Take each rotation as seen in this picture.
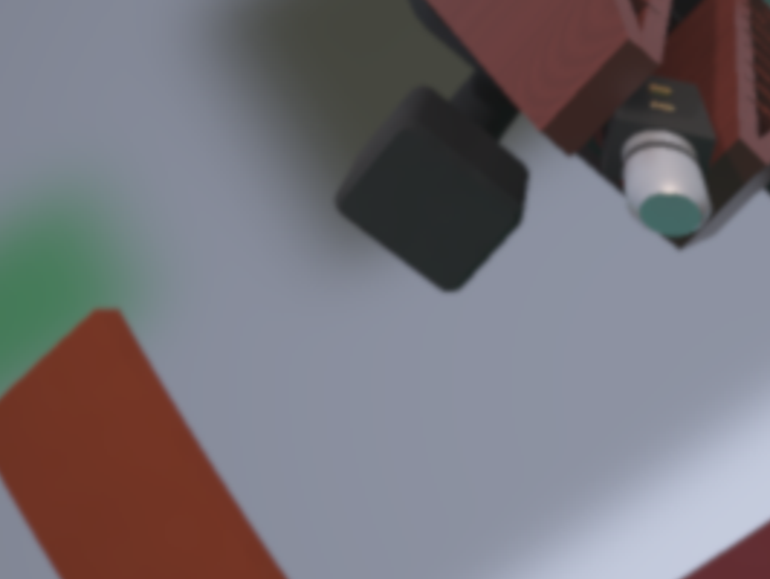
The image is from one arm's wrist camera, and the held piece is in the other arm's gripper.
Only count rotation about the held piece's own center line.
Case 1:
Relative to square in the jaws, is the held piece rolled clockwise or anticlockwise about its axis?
Anticlockwise
